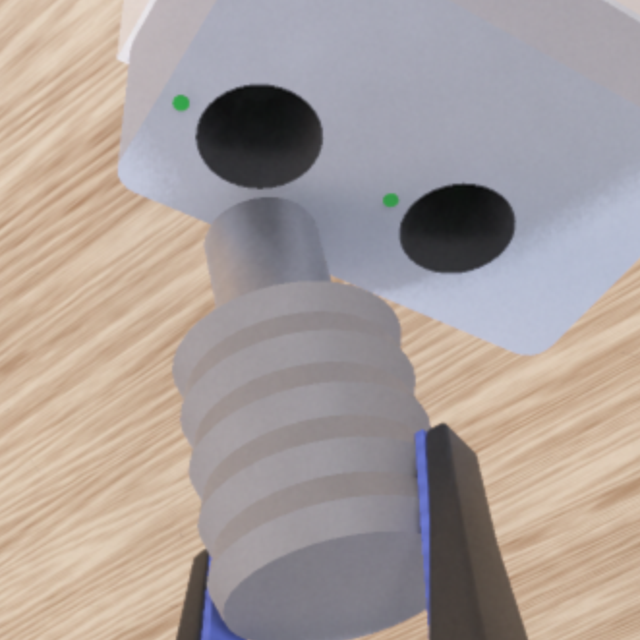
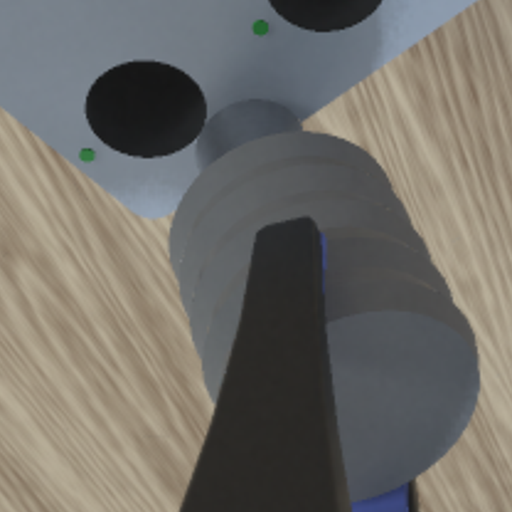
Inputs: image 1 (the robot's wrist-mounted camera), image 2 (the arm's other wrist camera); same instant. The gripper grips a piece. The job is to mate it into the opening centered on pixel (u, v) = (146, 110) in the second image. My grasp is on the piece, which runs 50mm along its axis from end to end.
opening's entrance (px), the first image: [259, 138]
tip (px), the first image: [260, 235]
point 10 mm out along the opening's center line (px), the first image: [261, 190]
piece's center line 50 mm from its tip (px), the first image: [343, 590]
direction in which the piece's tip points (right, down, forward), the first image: [-0.22, -0.79, 0.58]
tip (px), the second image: [249, 145]
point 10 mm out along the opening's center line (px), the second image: [144, 159]
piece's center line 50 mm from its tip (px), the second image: [358, 410]
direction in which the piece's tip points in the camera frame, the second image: [-0.29, -0.53, 0.79]
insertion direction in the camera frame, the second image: [-0.10, -0.63, 0.77]
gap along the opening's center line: 1.6 mm
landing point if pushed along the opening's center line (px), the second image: [248, 138]
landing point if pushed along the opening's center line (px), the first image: [259, 227]
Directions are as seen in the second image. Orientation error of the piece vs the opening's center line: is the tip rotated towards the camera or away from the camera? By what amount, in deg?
away, 6.0 degrees
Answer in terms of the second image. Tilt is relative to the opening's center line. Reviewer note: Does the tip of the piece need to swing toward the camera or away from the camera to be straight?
The tip needs to swing 6.0° toward the camera.
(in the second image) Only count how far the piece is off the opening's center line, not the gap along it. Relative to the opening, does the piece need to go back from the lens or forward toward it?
Forward toward the lens, 4.4 mm.
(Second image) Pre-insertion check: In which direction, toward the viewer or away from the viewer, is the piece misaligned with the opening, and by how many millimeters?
Away from the viewer, 4.4 mm
